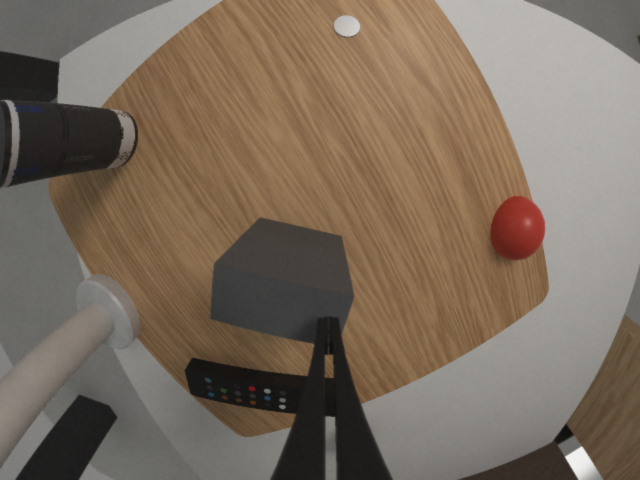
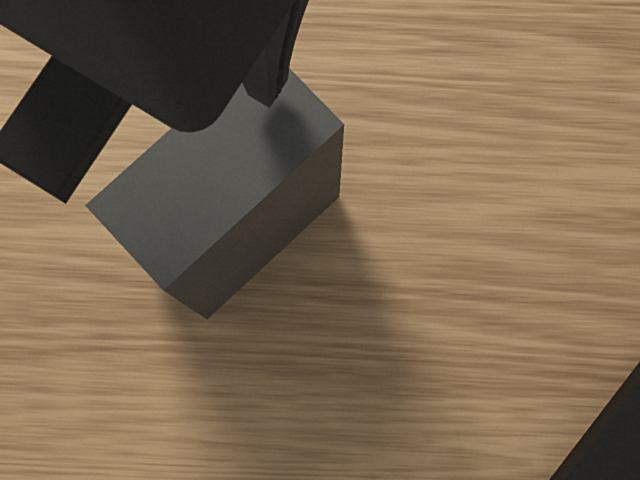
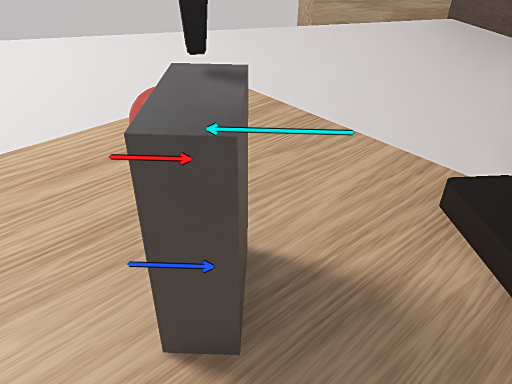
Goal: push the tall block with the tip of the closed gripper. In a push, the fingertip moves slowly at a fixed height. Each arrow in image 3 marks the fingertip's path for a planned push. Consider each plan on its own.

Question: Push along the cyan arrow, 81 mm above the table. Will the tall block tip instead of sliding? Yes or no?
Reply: Yes

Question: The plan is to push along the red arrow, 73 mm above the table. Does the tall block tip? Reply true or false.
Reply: true
